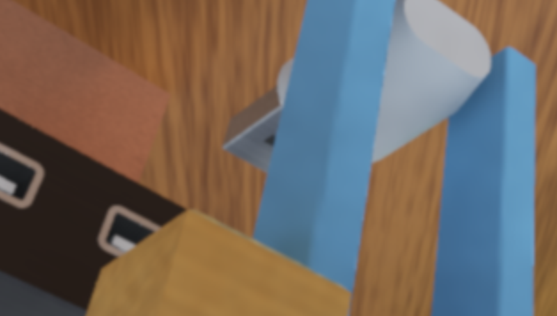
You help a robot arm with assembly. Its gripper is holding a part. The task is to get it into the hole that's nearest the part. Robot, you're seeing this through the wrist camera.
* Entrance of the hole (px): (150, 247)
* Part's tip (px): (266, 157)
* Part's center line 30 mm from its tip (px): (441, 38)
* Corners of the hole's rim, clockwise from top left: (115, 211), (194, 251), (185, 282), (104, 242)
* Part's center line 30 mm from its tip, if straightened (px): (441, 37)
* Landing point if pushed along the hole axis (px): (133, 248)

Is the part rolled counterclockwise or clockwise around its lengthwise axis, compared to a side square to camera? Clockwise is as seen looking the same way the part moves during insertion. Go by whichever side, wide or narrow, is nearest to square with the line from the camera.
Counterclockwise

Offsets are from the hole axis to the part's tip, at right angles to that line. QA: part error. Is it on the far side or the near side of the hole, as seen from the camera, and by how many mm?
Near side, 2 mm

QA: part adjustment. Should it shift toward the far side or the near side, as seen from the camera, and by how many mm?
Far side, 2 mm
